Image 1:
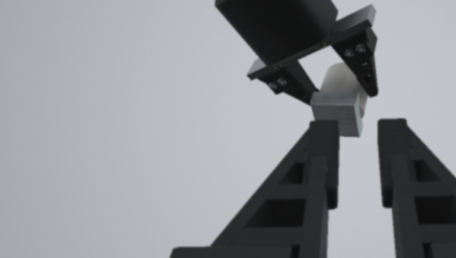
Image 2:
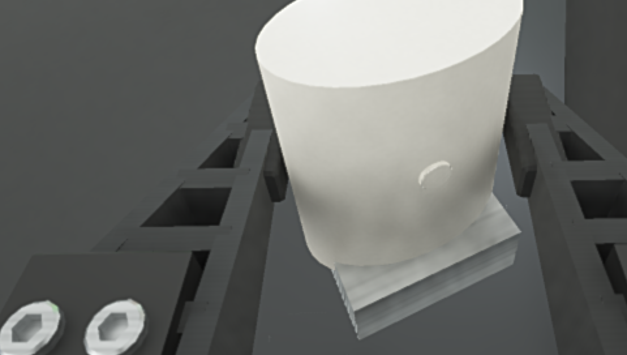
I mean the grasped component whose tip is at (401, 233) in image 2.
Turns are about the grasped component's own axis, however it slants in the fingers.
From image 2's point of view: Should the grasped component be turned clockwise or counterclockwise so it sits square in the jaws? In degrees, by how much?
25 degrees clockwise

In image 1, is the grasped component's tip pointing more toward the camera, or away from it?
toward

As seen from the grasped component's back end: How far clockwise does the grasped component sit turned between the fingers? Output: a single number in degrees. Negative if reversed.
-25
